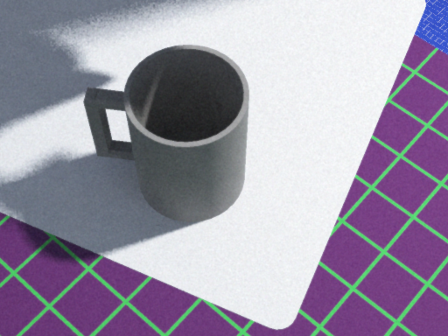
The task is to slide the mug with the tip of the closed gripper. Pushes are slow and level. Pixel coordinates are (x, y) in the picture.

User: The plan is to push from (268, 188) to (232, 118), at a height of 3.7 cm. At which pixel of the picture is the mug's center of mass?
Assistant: (180, 141)

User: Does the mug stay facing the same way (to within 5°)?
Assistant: No.
